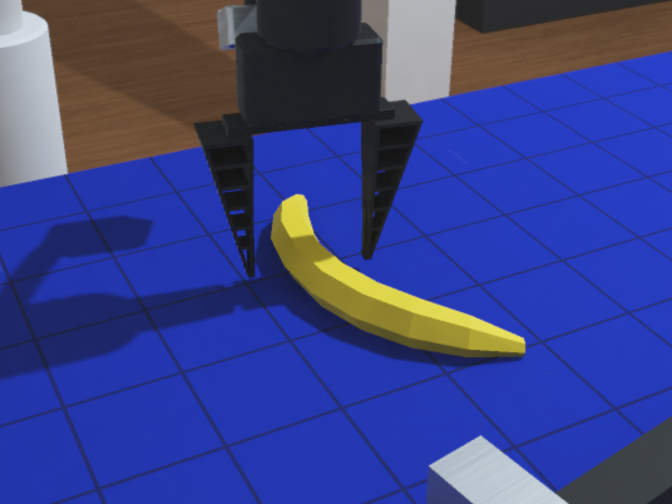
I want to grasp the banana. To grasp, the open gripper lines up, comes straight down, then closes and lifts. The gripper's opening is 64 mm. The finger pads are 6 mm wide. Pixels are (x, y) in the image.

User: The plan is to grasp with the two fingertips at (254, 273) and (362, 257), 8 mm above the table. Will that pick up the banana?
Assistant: Yes
